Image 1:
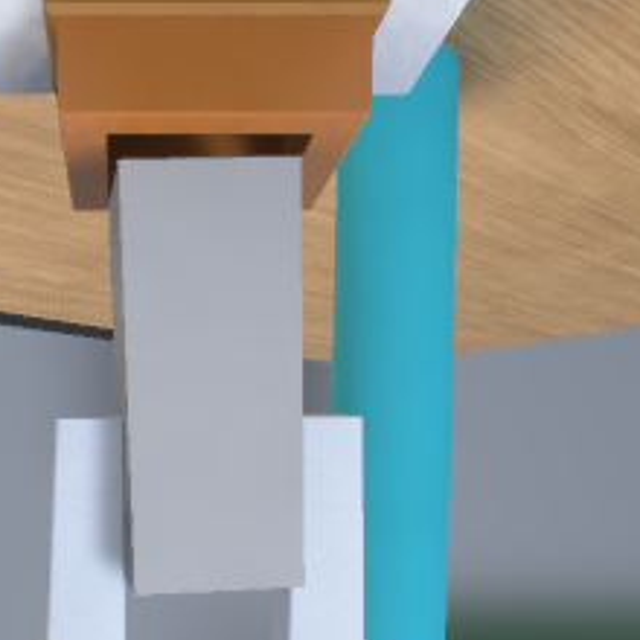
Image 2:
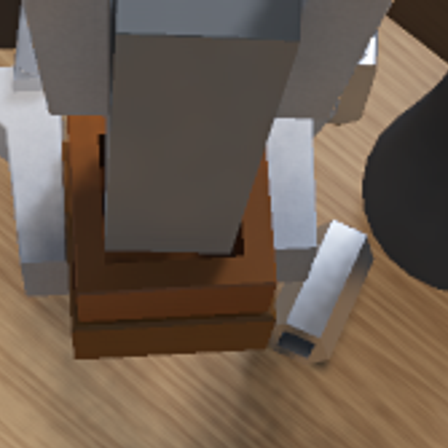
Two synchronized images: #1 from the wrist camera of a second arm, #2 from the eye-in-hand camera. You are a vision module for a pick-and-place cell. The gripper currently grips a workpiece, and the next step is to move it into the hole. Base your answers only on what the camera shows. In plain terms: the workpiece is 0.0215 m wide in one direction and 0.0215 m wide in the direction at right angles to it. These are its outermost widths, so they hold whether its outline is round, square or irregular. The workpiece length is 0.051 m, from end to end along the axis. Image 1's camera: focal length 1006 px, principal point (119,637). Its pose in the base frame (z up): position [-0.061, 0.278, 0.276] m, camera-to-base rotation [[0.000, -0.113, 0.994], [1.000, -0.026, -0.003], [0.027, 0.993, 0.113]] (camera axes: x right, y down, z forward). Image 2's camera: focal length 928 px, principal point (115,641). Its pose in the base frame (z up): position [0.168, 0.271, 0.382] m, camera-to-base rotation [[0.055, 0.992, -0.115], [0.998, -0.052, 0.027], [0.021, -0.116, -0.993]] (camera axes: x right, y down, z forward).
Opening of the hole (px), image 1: (201,170)
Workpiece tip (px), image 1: (196,183)
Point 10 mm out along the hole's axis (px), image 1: (200,251)
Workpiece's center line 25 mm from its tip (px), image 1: (202,383)
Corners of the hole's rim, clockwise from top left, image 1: (106,133), (314,133), (280,200), (108,200)
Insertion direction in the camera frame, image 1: [0.00, -0.99, -0.11]
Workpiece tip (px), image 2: (167,191)
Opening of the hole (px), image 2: (170,194)
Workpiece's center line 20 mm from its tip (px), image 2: (180,118)
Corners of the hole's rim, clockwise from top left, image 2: (97,134), (235,126), (244,256), (105,264)
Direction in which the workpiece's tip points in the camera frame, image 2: [-0.04, 0.07, 1.00]
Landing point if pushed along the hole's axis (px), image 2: (167,196)
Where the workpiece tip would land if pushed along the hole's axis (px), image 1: (197,170)
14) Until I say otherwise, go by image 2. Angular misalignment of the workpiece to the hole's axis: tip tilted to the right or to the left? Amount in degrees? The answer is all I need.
2.7 degrees left
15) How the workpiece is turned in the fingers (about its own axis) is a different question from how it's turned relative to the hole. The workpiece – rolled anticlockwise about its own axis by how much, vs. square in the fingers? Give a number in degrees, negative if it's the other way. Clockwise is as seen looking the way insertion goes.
-0.1
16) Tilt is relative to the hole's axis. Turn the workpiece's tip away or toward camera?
toward
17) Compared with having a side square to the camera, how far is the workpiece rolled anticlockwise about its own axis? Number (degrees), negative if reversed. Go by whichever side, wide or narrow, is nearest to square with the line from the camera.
8.8
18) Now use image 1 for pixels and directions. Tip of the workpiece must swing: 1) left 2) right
2
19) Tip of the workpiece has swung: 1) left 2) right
1
